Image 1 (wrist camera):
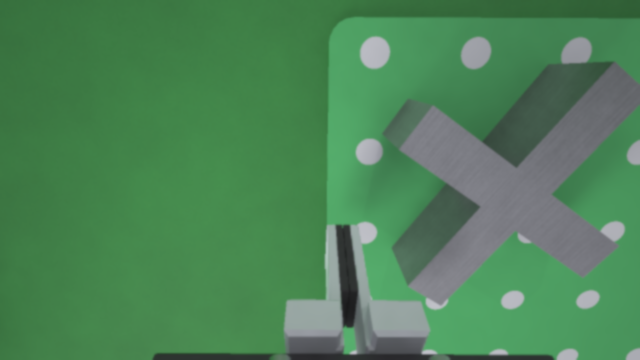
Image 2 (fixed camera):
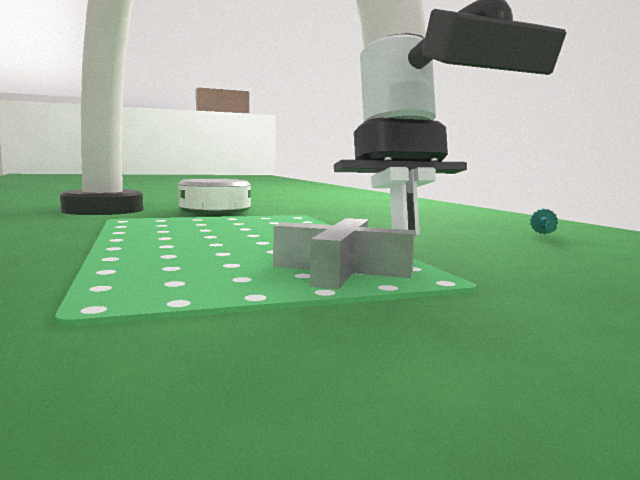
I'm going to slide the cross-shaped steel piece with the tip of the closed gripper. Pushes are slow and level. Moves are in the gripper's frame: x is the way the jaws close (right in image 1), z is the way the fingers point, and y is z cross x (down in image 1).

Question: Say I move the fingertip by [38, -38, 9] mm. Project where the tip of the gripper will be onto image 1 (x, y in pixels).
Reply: [458, 140]

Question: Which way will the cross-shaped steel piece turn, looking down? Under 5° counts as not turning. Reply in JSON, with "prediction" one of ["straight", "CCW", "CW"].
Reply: {"prediction": "CW"}
